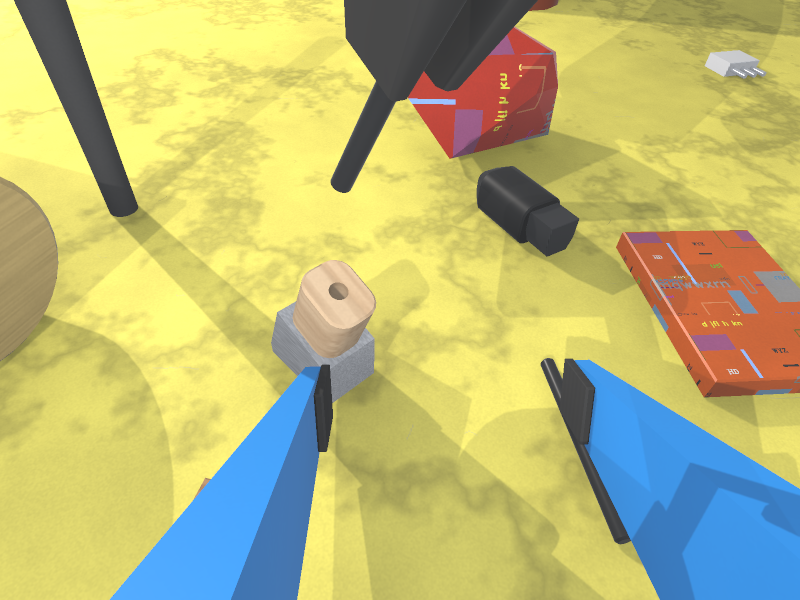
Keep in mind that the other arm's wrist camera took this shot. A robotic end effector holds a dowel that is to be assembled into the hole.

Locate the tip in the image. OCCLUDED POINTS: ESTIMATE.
(340, 186)

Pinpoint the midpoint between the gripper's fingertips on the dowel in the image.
(401, 66)

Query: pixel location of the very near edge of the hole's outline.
(336, 299)

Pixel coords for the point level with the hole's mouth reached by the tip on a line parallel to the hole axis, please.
(315, 272)

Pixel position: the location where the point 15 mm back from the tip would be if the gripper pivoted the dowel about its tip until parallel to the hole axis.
(355, 131)

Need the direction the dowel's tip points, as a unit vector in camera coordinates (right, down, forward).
[-0.41, 0.49, 0.77]

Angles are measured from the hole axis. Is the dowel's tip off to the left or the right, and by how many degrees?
The left, 6.8°

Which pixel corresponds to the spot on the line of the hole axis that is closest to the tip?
(370, 209)

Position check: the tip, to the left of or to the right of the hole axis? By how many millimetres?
7.3 mm left

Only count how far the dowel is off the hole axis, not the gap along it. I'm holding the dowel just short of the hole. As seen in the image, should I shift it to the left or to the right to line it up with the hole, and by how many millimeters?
To the right, 7.3 mm

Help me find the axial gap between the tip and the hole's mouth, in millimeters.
33.9

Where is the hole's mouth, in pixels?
(338, 291)

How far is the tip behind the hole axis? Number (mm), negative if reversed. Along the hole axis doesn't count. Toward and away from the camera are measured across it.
3.2

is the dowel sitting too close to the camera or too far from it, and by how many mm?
too far from the camera, 3.2 mm

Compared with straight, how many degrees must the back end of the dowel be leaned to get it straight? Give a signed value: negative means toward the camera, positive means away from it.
-4.0°
